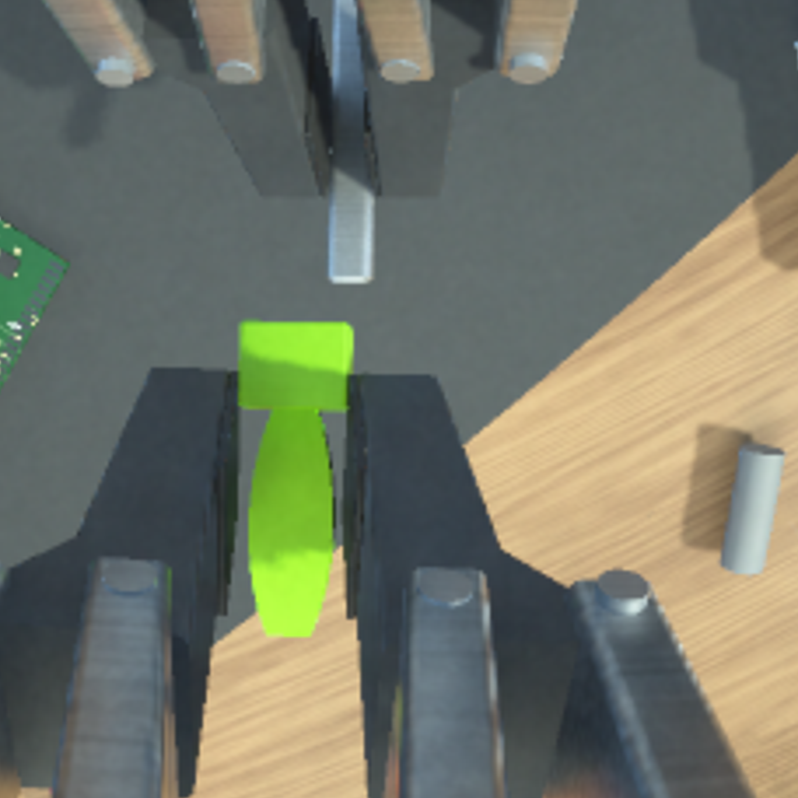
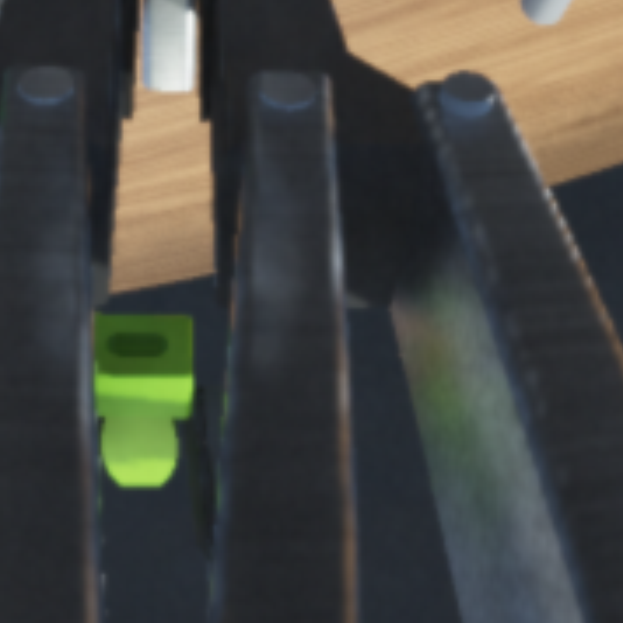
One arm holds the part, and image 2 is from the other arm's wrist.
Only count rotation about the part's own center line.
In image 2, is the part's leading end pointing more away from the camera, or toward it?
Toward
